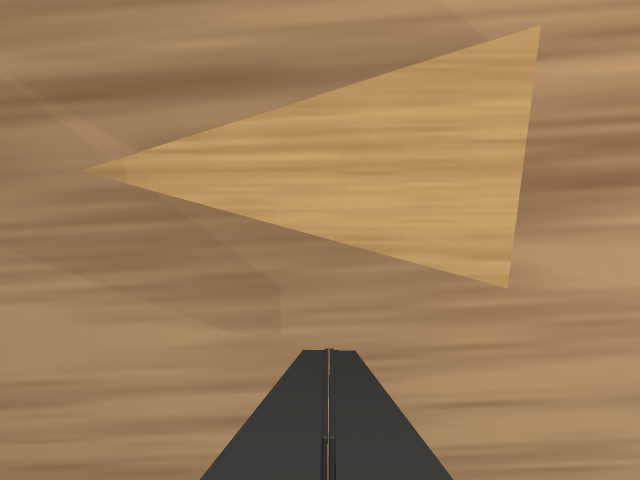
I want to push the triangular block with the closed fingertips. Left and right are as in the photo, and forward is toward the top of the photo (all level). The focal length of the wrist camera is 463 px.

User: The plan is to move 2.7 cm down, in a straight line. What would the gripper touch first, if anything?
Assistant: The table

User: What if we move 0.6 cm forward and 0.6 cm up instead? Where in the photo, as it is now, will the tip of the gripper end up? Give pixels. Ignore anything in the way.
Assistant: (328, 365)

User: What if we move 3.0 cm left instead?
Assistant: (212, 370)
